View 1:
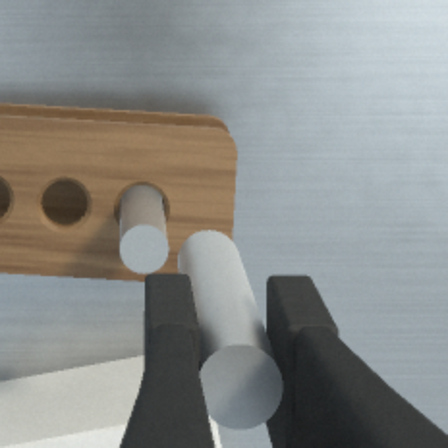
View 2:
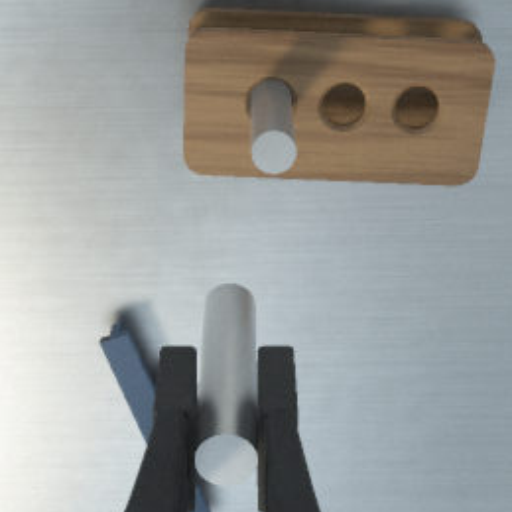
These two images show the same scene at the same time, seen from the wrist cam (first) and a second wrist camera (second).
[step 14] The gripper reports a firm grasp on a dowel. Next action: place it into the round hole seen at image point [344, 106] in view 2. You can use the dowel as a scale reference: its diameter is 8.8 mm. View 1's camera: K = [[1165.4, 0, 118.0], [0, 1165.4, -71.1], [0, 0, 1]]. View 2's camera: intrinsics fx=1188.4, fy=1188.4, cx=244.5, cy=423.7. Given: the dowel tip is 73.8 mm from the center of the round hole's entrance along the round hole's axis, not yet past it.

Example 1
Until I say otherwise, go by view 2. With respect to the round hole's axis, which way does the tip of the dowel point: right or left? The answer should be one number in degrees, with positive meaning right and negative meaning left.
0

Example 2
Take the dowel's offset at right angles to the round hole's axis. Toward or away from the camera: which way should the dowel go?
Toward the camera
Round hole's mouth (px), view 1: (64, 204)
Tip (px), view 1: (208, 261)
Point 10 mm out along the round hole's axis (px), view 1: (61, 216)
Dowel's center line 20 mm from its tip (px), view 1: (220, 307)
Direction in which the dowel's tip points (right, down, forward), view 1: [0.01, 0.00, 1.00]
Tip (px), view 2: (229, 306)
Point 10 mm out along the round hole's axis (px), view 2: (347, 122)
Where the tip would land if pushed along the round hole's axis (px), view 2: (233, 149)
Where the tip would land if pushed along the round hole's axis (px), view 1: (182, 158)
